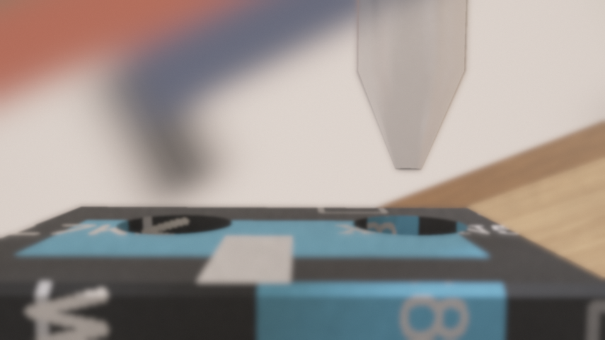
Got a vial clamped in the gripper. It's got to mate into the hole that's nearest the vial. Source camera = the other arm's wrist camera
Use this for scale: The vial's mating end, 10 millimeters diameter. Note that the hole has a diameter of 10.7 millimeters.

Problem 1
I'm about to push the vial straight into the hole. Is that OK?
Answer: Yes. It's lined up and straight, so slide it straight in.

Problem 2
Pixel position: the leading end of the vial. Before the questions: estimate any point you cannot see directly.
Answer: (408, 169)

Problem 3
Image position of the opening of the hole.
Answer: (409, 224)

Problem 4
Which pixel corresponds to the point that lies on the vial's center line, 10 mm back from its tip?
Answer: (410, 60)

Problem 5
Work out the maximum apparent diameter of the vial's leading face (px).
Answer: 27 px

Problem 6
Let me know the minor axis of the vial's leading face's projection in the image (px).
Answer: 2 px

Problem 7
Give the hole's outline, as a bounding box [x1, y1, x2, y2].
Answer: [352, 215, 467, 236]

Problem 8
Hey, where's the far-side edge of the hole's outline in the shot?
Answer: (409, 215)

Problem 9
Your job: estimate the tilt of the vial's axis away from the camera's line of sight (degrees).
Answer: 85°

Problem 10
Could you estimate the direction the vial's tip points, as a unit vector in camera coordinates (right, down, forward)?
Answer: [0.00, 1.00, 0.08]

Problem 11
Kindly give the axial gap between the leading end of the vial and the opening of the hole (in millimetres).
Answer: 5 mm

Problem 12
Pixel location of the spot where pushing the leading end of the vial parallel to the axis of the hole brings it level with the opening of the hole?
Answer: (407, 225)

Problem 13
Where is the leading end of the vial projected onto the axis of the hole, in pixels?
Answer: (410, 169)
